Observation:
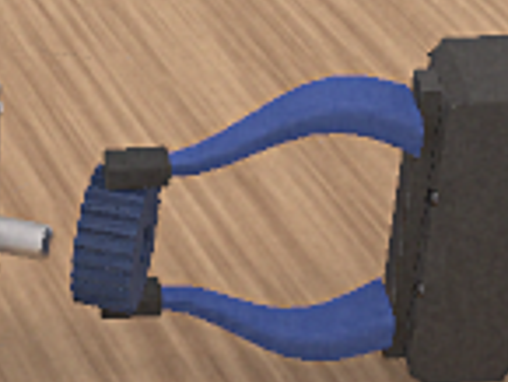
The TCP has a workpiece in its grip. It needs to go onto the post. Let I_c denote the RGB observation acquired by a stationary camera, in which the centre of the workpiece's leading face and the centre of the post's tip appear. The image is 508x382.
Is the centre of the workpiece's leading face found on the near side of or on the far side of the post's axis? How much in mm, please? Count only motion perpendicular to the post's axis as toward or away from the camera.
Hard to tell from this view: probably between 4 mm to the near side and 18 mm to the far side. A closer look or another angle would help.
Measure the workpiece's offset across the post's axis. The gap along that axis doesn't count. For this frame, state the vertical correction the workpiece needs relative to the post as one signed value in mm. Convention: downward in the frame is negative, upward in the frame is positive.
-5 mm
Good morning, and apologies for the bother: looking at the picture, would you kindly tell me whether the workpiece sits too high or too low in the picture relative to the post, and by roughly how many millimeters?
Too high, by 5 mm
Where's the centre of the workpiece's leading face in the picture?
(87, 232)
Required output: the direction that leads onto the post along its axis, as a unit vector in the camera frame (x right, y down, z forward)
[-0.96, -0.16, 0.24]
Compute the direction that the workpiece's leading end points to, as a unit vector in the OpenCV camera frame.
[-0.96, -0.16, 0.24]
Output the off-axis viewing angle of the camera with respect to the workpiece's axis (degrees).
80°
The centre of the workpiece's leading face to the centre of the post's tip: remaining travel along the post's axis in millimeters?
9 mm
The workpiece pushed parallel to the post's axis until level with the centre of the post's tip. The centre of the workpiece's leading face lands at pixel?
(56, 226)
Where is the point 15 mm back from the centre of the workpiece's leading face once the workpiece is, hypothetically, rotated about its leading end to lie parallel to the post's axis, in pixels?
(139, 242)
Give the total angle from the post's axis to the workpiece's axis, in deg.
0°
